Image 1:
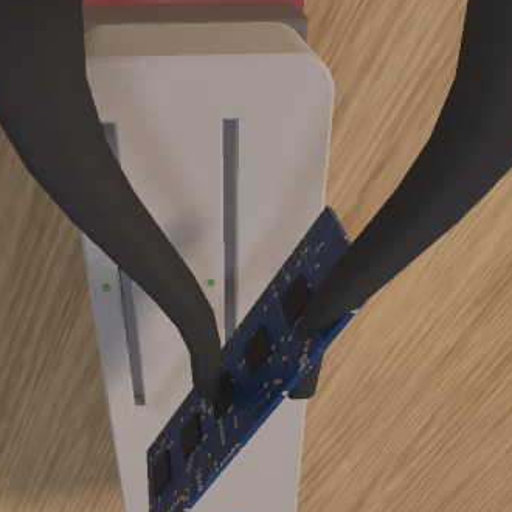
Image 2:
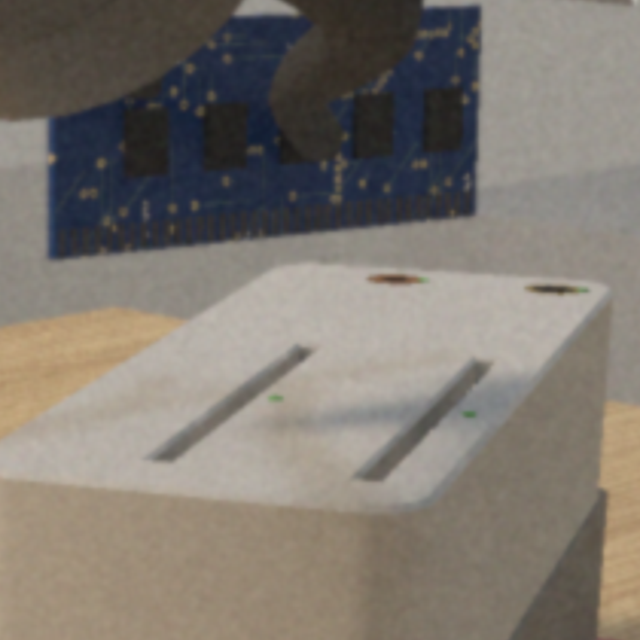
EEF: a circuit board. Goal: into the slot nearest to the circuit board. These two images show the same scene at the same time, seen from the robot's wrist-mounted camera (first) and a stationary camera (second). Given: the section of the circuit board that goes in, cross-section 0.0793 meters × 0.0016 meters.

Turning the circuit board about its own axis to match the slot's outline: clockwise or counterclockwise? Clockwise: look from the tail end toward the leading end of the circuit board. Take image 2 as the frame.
Counterclockwise

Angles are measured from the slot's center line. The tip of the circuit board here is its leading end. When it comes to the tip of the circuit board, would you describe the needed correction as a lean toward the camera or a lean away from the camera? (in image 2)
Away

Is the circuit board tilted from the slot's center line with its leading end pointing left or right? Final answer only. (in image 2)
Right

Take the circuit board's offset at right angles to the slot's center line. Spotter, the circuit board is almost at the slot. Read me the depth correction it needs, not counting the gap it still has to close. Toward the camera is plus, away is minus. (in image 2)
+3.5 mm

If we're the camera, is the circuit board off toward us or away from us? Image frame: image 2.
away from us

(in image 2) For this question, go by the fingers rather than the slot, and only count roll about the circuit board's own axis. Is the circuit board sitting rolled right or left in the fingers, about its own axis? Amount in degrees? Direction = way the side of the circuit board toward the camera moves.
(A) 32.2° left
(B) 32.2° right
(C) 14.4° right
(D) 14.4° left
A

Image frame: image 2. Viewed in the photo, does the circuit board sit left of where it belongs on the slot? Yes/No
No

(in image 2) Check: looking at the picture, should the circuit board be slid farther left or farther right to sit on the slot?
Farther left
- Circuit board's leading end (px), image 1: x=227, y=344
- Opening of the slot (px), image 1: x=229, y=281
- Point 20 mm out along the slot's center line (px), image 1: x=237, y=324
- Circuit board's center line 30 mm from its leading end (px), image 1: x=247, y=436
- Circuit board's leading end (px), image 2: x=273, y=237
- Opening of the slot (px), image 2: x=241, y=396
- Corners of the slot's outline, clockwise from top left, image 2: x=148, y=458, x=300, y=344, x=319, y=345, x=170, y=460
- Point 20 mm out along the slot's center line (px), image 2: x=246, y=254
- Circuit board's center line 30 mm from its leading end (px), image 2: x=276, y=16
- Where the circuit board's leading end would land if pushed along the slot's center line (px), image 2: x=267, y=392
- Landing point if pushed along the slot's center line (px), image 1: x=220, y=296

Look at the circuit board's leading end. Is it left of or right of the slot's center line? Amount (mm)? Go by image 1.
Left, 3.1 mm

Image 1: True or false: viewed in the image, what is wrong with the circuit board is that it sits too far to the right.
False
